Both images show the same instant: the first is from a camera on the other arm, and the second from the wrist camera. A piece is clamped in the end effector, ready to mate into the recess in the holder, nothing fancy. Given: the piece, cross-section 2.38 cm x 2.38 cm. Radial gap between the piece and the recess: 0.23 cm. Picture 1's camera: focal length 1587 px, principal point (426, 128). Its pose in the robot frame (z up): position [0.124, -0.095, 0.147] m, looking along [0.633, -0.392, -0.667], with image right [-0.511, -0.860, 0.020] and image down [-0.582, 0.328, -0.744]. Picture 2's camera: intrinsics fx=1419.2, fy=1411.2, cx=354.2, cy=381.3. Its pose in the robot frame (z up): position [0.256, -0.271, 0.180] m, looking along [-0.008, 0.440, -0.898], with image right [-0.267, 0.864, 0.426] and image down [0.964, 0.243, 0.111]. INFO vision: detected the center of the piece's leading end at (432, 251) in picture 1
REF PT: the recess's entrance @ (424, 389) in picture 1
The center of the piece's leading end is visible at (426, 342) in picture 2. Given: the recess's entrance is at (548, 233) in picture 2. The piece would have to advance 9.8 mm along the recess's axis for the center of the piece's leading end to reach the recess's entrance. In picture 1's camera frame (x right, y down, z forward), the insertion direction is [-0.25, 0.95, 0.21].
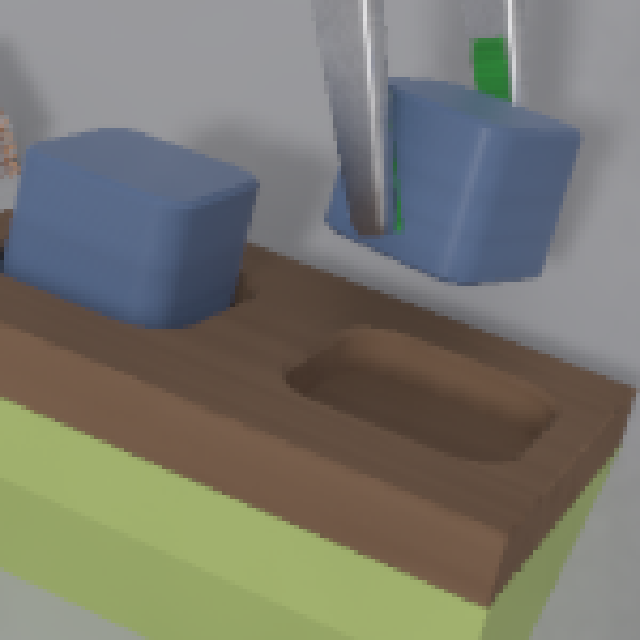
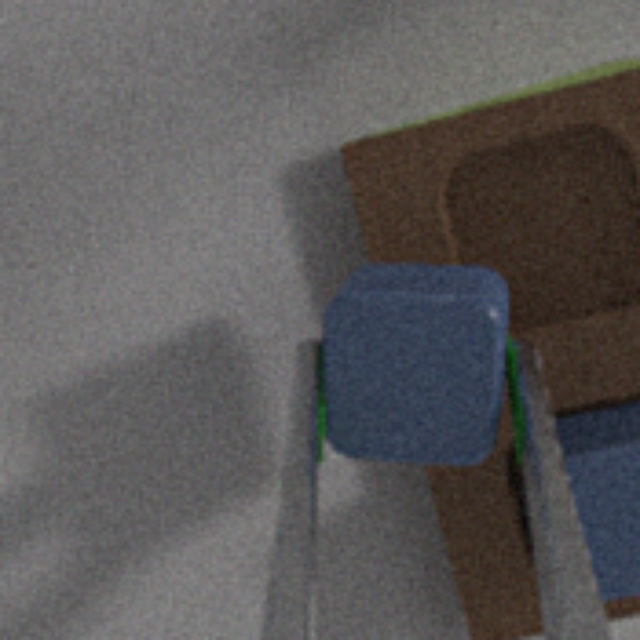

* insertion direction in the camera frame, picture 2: [0.09, -0.27, 0.96]
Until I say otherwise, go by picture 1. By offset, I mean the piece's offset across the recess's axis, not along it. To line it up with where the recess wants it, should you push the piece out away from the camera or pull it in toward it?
Pull in
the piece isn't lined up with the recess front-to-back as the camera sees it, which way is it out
back, away from the camera
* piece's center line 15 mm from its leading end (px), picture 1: (464, 143)
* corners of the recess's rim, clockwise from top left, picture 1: (266, 378), (365, 321), (569, 399), (496, 471)
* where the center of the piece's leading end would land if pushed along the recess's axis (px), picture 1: (414, 320)
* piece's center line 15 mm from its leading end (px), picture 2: (414, 369)
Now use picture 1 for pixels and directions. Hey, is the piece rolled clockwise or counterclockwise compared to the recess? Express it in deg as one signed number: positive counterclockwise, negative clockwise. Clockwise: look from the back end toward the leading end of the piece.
-15
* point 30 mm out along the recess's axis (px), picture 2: (557, 271)
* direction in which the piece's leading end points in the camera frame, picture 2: [0.16, -0.28, 0.95]
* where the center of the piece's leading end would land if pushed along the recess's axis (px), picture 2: (428, 327)
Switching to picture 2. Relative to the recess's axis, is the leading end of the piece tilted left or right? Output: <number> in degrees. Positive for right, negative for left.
4
